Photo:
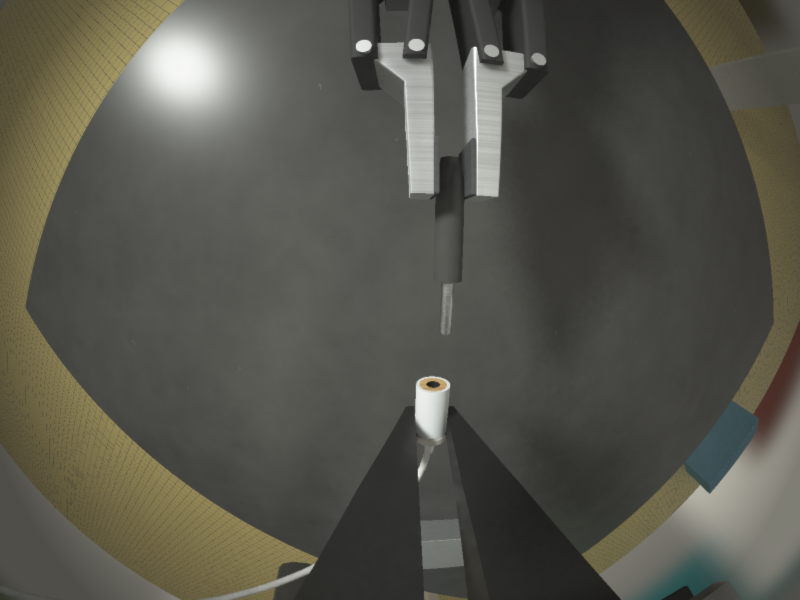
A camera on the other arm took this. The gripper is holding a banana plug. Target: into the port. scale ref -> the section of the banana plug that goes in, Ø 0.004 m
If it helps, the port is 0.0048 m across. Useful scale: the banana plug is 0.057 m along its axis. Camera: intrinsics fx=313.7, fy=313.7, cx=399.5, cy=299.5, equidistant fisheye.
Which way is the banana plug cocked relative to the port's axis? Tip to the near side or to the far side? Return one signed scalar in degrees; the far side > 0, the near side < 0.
-1
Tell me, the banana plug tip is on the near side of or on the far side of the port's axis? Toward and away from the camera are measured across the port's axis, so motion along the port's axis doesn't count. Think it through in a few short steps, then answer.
Tip at (445, 333), port at (433, 384)
Gap along the axis ≈ 16.2 mm
Pushed straight in, it lands at (442, 377)
Its miss has a component of 7.9 px to the far side
Scale that way ≈ 1.38 px/mm
Offset = 7.9 / 1.38 = 5.7 mm
Answer: Far side
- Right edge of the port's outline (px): (440, 384)
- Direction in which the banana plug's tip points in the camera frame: [-0.01, 0.97, 0.23]
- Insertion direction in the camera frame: [-0.01, 0.97, 0.24]
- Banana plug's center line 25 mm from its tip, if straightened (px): (448, 258)
